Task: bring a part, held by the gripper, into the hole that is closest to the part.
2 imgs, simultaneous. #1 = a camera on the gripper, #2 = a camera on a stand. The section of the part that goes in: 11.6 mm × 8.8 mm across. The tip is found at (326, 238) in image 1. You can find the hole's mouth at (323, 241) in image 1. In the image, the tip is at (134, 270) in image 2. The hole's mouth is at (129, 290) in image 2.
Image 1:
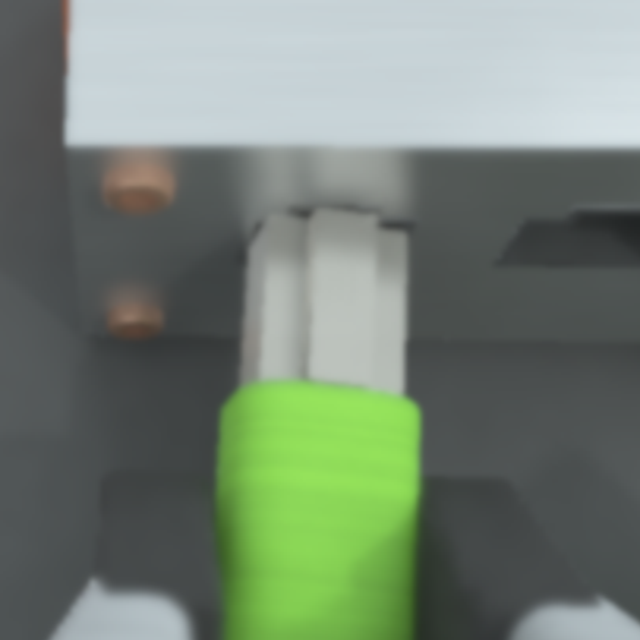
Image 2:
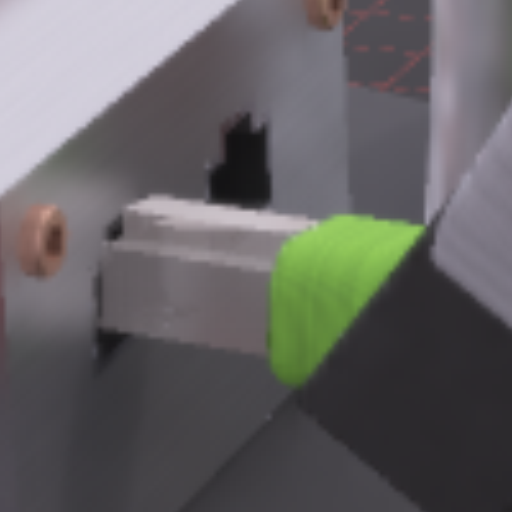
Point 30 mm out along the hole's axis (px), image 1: (331, 586)
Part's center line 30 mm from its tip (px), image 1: (309, 587)
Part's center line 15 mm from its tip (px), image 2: (307, 297)
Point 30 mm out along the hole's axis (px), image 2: (491, 335)
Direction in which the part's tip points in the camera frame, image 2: [-0.89, -0.13, 0.43]
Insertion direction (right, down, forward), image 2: [-0.92, -0.11, 0.38]
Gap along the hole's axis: 0.5 mm
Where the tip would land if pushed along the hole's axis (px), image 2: (127, 269)
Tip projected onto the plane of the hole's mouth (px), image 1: (326, 232)
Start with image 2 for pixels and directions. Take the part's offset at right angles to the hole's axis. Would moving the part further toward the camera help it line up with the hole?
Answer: No
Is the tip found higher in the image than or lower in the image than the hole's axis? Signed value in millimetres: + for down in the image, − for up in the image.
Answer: -1.6
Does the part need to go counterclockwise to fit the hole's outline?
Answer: Yes
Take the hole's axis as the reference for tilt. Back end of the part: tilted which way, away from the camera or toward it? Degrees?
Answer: Toward the camera, 3°
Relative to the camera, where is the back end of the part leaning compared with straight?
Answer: Toward the camera
